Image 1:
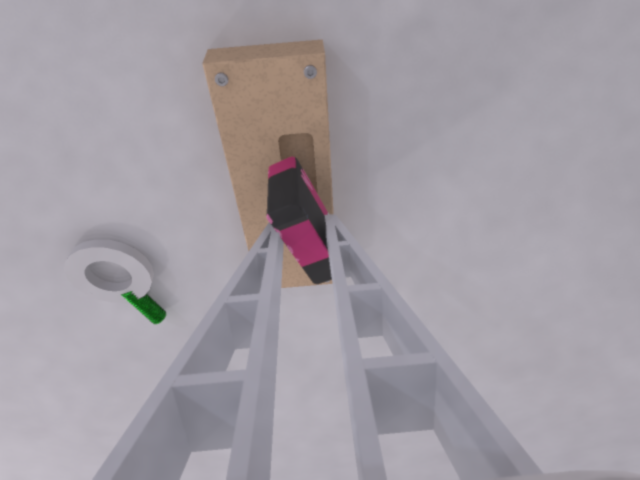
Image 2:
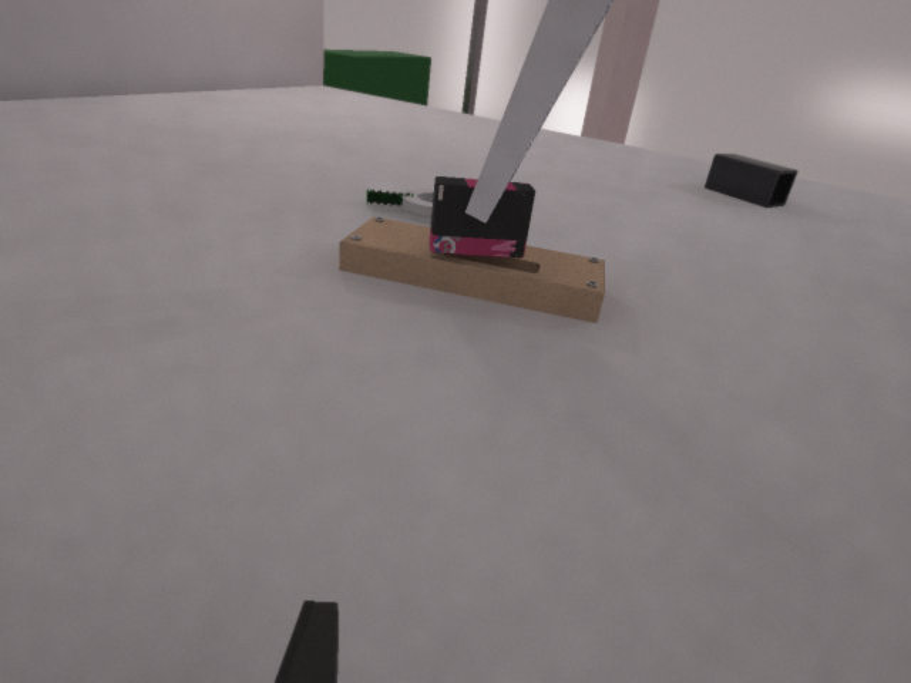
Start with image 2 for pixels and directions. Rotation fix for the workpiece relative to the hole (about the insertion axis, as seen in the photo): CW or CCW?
CW
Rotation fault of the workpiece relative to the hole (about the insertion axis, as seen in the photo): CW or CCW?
CCW
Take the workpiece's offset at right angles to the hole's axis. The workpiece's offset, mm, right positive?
-8 mm
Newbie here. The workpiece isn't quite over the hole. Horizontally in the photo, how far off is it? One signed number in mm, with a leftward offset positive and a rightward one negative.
+8 mm
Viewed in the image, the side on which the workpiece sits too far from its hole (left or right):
Left
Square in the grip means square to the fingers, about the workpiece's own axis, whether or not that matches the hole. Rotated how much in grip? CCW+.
+20.6°
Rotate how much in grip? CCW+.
-20.6°
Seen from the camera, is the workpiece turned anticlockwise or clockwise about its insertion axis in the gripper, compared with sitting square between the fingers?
Anticlockwise
